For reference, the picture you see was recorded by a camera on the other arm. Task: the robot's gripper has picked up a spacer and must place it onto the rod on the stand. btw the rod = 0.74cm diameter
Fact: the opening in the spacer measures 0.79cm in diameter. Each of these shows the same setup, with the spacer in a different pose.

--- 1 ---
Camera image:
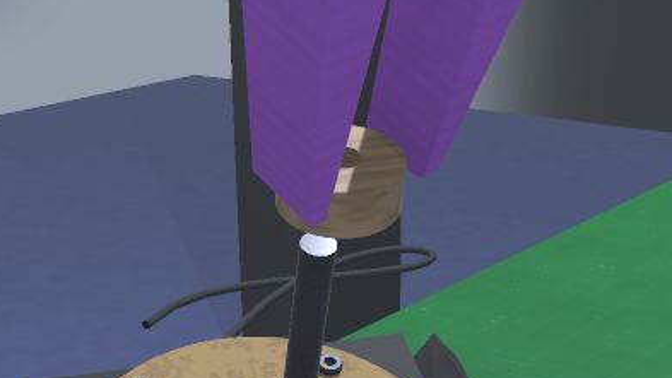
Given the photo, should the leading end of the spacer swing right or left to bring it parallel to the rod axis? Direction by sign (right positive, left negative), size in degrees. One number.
-3.8

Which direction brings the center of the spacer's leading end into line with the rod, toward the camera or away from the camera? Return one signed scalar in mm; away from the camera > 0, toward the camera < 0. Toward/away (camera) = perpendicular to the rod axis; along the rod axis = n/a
+2.1

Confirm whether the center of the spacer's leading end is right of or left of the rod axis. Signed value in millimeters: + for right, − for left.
+2.7
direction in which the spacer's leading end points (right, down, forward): [-0.03, 0.77, 0.64]

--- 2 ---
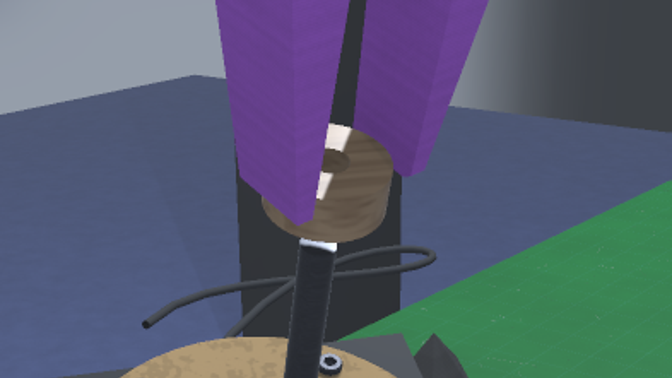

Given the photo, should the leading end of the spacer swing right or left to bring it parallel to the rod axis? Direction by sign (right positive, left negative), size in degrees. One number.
0.0

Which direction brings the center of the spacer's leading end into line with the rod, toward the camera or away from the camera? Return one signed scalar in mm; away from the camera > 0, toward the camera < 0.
0.0

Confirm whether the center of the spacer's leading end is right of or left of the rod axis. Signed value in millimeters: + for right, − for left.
0.0
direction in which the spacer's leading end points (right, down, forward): [-0.09, 0.71, 0.70]

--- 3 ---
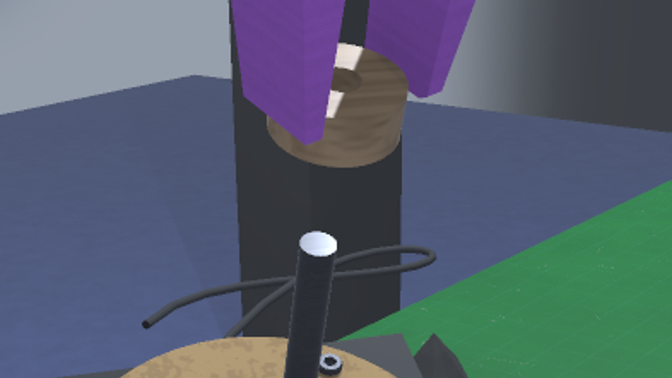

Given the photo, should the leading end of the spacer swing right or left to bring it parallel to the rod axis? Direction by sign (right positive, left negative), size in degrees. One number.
0.0

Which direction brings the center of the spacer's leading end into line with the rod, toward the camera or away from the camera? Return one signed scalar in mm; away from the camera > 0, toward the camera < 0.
+3.5

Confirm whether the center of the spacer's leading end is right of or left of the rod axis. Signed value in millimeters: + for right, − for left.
-0.1
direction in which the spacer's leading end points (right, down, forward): [-0.09, 0.71, 0.70]

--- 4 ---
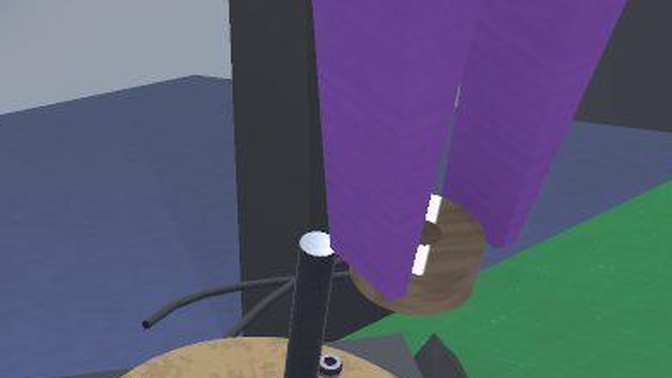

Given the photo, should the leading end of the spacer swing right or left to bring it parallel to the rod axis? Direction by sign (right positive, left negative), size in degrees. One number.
0.0

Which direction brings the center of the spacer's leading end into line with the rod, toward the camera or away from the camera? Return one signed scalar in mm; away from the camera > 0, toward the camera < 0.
+9.4

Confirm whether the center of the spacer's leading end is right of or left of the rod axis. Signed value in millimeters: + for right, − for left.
+18.7
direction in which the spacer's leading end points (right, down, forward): [-0.09, 0.71, 0.70]

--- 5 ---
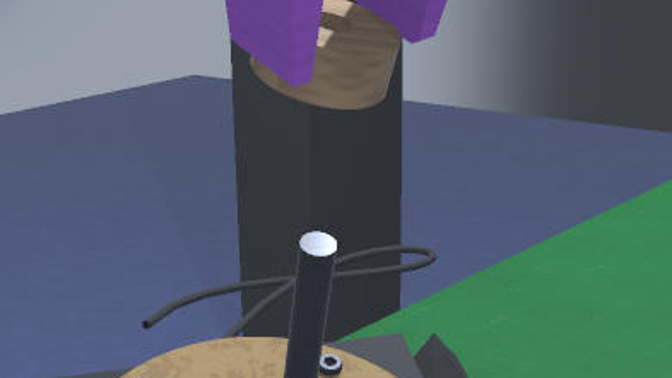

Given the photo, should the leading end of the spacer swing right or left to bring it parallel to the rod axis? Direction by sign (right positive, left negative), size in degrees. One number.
+7.2

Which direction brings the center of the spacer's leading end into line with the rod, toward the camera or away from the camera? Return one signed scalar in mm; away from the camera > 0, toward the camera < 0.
+3.9

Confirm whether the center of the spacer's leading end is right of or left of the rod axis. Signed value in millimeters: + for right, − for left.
-3.9
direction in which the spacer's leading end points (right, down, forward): [-0.22, 0.79, 0.58]

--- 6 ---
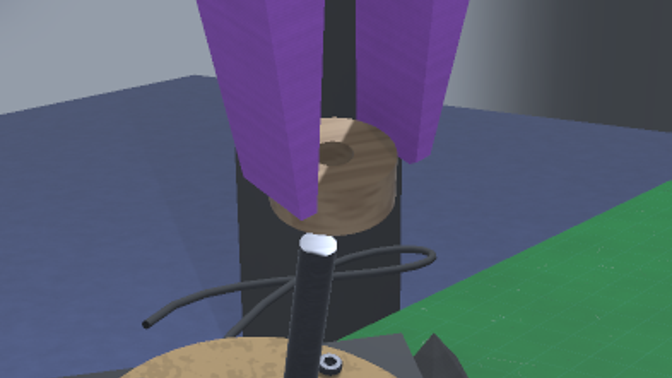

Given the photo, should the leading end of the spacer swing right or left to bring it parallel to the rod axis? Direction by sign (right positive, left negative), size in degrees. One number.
-5.9

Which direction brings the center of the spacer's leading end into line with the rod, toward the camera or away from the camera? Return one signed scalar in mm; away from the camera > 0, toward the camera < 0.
0.0

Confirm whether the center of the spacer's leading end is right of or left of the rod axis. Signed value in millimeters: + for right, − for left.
+1.4
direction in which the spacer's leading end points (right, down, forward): [0.02, 0.72, 0.69]

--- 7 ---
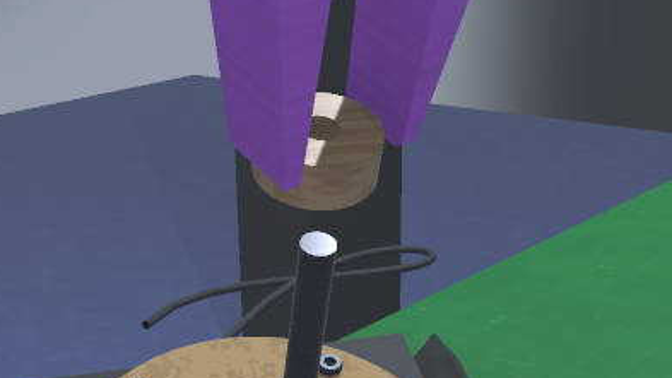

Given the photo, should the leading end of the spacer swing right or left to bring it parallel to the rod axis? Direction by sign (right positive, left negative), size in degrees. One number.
0.0

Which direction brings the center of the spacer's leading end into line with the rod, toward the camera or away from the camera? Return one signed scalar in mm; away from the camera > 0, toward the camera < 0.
-2.6

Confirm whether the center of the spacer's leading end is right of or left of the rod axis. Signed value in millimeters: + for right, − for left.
-2.5
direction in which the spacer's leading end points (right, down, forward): [-0.09, 0.71, 0.70]

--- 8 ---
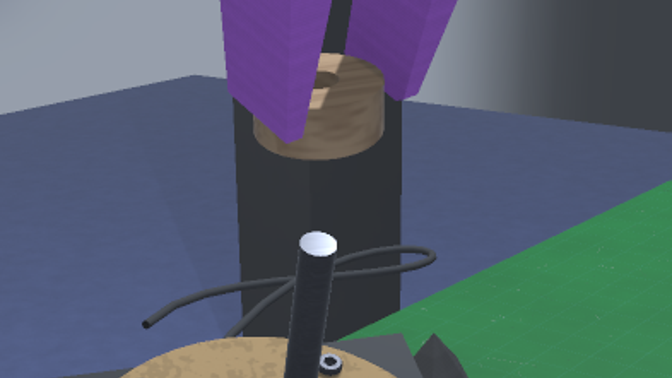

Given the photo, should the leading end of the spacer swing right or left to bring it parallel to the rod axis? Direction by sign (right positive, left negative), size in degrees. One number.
-7.6

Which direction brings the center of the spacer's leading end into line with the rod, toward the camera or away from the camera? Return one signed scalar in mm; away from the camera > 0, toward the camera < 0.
-2.9

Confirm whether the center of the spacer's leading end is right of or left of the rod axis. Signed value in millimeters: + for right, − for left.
-2.7
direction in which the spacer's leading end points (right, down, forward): [0.03, 0.81, 0.59]
